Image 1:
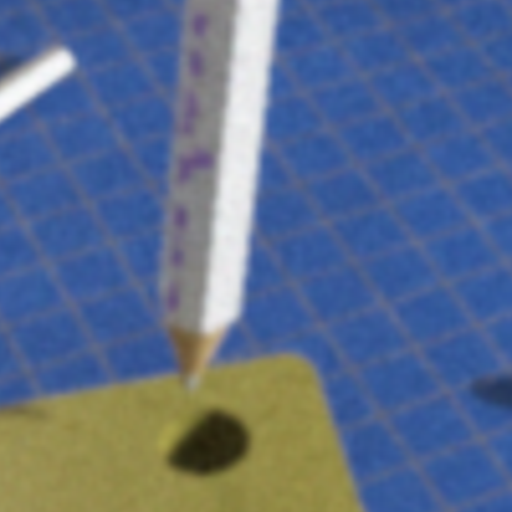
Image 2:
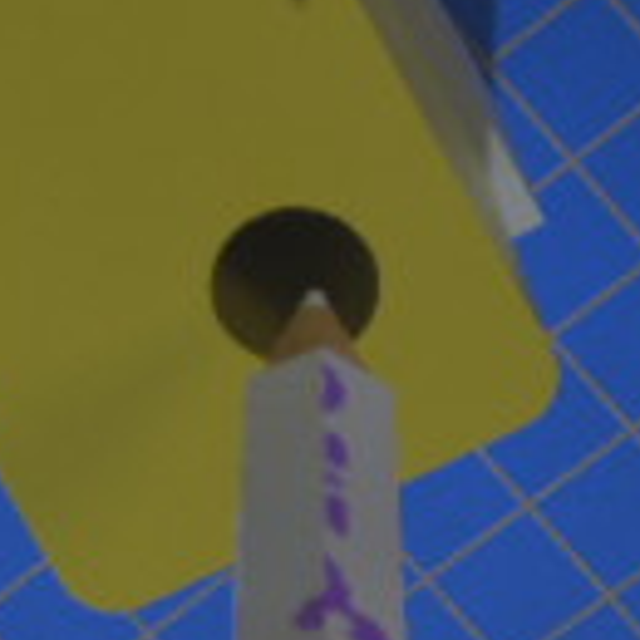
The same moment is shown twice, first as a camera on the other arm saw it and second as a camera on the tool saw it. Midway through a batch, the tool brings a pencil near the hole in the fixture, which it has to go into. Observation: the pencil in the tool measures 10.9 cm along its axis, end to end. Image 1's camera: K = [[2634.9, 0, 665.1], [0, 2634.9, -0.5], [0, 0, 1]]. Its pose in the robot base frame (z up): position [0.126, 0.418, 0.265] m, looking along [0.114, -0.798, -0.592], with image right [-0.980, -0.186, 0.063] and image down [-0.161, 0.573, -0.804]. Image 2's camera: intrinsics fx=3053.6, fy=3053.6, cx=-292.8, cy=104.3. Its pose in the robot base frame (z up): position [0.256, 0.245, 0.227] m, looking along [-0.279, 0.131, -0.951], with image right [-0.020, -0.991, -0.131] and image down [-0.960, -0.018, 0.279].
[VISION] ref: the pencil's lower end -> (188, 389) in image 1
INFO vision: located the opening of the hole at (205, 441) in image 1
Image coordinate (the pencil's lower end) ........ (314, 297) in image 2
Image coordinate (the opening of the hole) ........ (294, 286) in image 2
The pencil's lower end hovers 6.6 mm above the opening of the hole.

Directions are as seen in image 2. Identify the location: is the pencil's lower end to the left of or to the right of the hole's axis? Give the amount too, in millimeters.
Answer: 1.0 mm right
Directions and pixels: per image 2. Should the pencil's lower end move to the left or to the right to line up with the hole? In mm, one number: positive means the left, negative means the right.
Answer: 1.0
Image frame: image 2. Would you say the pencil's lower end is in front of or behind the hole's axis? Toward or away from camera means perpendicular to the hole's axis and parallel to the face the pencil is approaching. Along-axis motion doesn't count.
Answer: in front
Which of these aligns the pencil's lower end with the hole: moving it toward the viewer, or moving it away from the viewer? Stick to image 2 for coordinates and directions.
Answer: away
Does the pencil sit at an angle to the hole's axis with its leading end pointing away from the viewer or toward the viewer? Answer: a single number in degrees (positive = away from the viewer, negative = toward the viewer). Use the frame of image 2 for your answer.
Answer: -7.1
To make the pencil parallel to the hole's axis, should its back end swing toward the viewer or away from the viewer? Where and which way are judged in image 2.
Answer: toward
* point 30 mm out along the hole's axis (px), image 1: (192, 224)
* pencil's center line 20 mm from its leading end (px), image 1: (202, 256)
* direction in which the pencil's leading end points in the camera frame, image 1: [-0.19, 0.75, 0.64]
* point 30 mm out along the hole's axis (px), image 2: (327, 501)
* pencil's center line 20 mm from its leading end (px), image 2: (315, 489)
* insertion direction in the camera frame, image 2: [0.13, -0.28, 0.95]
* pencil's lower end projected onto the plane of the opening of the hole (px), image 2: (307, 257)
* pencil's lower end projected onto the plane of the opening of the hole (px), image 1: (191, 434)
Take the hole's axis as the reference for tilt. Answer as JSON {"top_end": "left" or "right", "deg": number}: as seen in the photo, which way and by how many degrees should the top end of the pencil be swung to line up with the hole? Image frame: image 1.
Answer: {"top_end": "left", "deg": 6.2}
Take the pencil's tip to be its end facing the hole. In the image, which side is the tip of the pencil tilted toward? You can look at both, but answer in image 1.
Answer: Left
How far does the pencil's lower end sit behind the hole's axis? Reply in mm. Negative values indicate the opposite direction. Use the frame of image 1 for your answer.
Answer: 1.2
